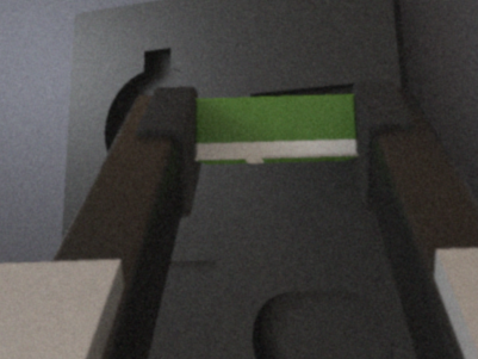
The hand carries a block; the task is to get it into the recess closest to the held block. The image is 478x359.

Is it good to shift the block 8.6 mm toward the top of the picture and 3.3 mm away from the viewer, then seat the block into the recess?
No. Tilt the block's tail end 6° toward the bottom of the picture and 18° away from the viewer, pivoting on its leading end. Then make that move, and slide it straight in.
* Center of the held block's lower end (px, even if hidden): [276, 136]
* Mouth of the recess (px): [307, 112]
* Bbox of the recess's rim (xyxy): [250, 81, 370, 143]
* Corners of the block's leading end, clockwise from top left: [209, 114], [341, 110], [343, 158], [209, 162]
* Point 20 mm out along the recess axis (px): [286, 104]
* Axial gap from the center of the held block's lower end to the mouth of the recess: 29.5 mm
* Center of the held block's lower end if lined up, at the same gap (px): [275, 99]
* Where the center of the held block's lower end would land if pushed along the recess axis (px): [309, 144]
